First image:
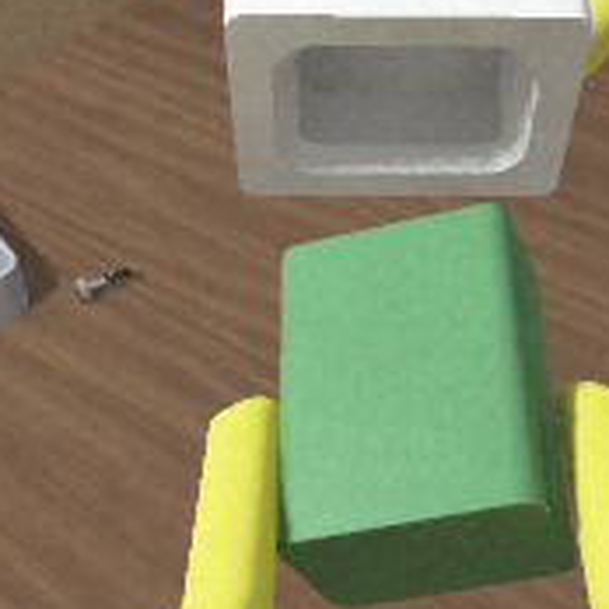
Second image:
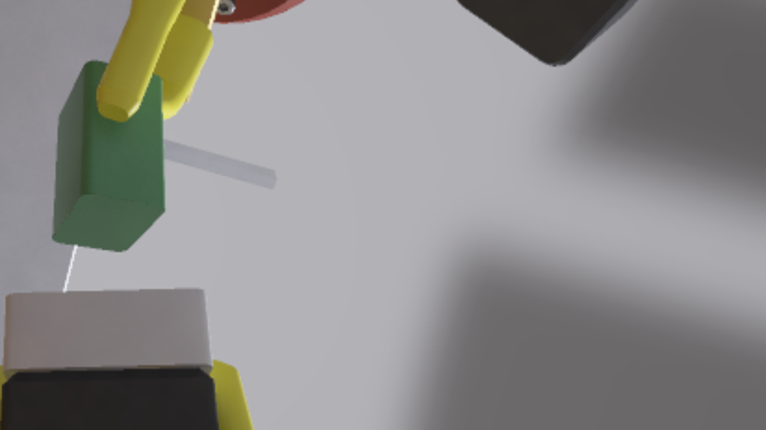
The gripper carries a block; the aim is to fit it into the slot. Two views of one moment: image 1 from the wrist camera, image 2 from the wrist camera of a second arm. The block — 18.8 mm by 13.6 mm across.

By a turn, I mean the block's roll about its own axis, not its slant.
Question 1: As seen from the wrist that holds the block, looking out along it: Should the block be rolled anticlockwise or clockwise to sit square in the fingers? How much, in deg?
16° clockwise

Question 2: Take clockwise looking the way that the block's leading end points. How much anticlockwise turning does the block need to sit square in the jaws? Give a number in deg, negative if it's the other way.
-16

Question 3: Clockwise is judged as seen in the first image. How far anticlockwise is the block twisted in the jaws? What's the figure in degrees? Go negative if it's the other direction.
16

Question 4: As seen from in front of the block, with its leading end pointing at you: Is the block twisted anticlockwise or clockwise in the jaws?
Clockwise
